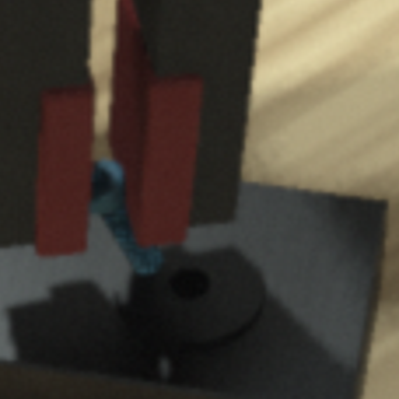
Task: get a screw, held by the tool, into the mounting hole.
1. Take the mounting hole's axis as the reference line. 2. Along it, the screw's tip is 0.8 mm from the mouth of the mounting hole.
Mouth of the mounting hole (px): (189, 283)
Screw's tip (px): (147, 261)
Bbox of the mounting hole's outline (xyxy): [168, 267, 210, 299]
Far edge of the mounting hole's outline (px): (189, 267)
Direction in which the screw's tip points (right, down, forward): [0.38, 0.59, 0.71]
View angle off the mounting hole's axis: 40 deg
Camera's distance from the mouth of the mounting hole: 29.1 cm
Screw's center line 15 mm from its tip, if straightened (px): (146, 177)
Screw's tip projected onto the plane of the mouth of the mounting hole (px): (147, 265)
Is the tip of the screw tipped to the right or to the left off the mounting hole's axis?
Right
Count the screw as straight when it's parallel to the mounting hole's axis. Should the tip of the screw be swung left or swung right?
It should be swung left.
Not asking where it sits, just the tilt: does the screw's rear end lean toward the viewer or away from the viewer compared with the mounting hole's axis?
Toward
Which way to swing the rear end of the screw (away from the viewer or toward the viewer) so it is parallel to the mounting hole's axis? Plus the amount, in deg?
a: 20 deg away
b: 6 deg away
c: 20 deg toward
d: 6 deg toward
b
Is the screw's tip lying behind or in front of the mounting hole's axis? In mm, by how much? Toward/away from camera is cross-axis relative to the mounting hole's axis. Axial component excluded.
Behind, 2.8 mm
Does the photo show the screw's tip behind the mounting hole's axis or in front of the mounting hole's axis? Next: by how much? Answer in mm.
Behind, 2.8 mm
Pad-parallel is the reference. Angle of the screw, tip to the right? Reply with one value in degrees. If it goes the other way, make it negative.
+24
